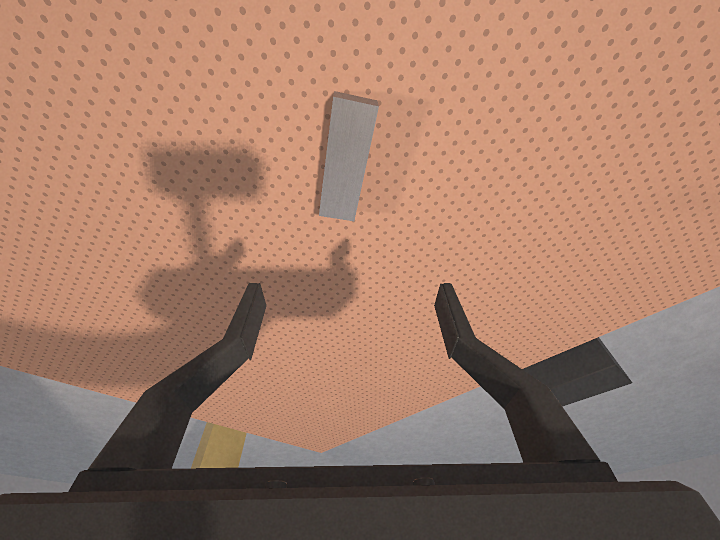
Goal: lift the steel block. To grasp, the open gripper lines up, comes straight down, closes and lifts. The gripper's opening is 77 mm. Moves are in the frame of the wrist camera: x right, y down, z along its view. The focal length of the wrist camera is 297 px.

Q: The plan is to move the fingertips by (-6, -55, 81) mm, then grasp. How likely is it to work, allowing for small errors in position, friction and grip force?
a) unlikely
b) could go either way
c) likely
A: b

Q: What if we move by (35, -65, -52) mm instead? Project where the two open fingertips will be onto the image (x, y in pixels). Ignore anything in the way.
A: (332, 65) and (615, 71)

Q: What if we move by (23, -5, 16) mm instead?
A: (320, 282) and (473, 282)

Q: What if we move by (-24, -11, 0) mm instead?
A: (208, 270) and (382, 270)

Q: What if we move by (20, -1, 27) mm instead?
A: (318, 287) and (461, 287)

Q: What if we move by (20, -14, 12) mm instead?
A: (312, 263) and (471, 264)

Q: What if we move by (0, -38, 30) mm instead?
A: (281, 219) and (422, 220)

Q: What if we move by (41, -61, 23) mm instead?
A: (357, 172) and (503, 174)

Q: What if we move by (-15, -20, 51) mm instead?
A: (265, 254) and (390, 255)
